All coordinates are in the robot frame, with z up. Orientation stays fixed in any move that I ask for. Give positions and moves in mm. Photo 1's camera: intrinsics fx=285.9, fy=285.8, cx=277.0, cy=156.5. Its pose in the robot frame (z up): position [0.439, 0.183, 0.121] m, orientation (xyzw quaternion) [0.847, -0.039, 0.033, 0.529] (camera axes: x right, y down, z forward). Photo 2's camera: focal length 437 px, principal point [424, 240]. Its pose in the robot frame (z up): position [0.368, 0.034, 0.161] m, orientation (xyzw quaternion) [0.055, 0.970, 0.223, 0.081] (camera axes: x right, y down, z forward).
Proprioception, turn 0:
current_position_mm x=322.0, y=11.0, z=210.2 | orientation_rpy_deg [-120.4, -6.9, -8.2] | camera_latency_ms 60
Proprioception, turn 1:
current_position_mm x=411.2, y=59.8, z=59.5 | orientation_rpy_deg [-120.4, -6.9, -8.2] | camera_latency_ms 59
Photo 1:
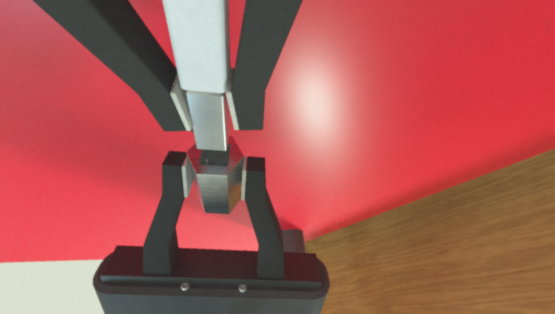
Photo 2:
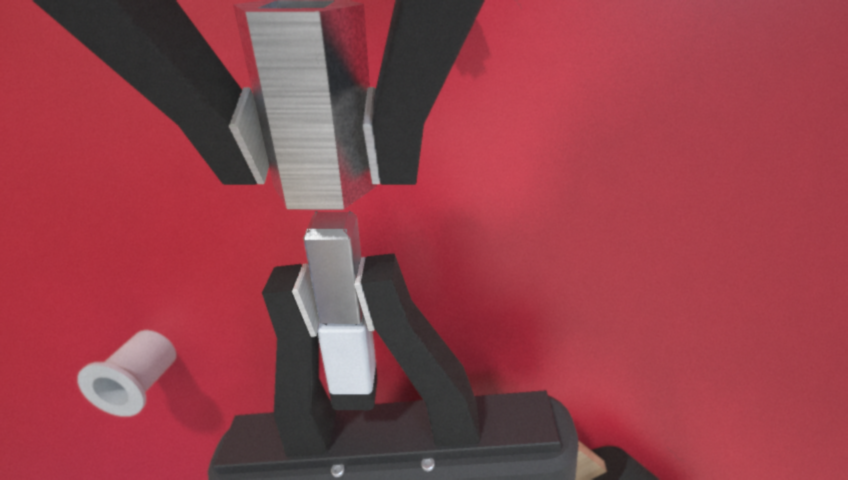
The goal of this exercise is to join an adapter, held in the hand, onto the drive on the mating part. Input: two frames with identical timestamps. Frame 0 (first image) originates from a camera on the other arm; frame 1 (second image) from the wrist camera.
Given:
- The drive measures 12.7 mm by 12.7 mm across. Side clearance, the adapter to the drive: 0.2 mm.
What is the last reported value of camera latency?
59 ms
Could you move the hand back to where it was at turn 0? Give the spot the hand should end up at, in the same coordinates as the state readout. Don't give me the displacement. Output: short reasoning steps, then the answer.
Now at x=411.2, y=59.8, z=59.5
Move by x=-89.2, y=-48.8, z=150.7
x: 411.2 - 89.2 = 322.0
y: 59.8 - 48.8 = 11.0
z: 59.5 + 150.7 = 210.2
=> x=322.0, y=11.0, z=210.2
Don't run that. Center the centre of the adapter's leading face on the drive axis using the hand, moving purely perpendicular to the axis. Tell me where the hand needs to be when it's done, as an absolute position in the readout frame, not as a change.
x=411.2, y=59.8, z=59.5
